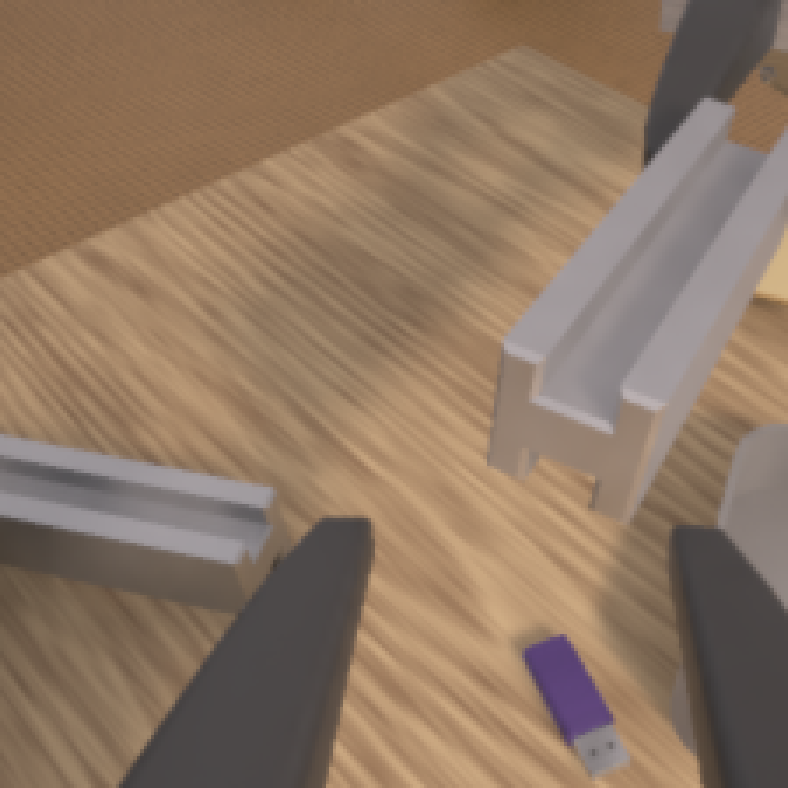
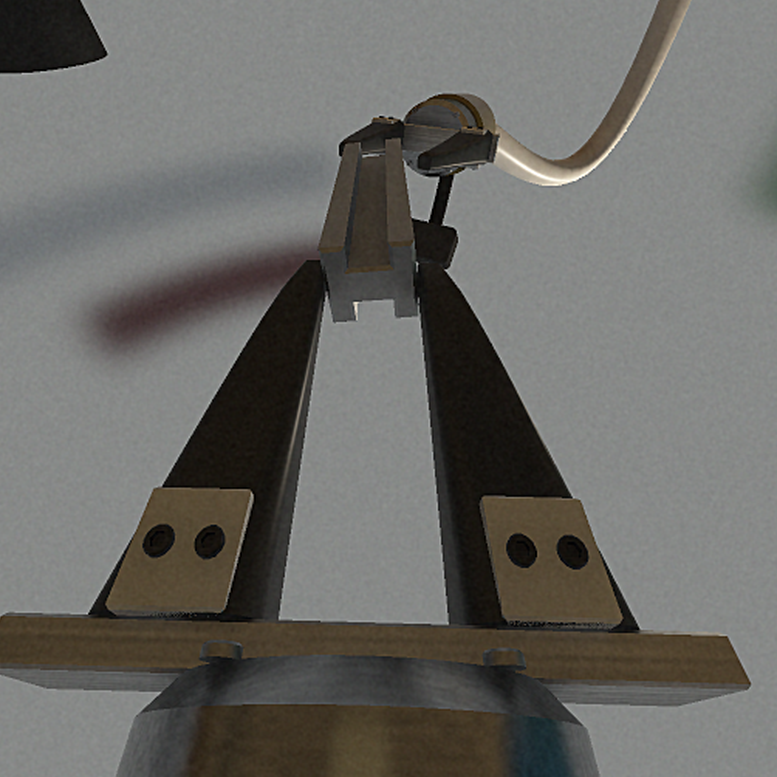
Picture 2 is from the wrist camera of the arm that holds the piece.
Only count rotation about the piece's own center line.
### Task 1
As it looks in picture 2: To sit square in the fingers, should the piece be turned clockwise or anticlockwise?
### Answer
Clockwise
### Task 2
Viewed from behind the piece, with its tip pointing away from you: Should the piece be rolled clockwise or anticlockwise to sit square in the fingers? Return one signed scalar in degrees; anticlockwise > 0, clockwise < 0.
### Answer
-7.4
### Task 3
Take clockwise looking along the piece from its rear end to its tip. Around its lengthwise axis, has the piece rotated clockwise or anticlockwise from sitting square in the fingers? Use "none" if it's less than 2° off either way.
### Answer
Anticlockwise
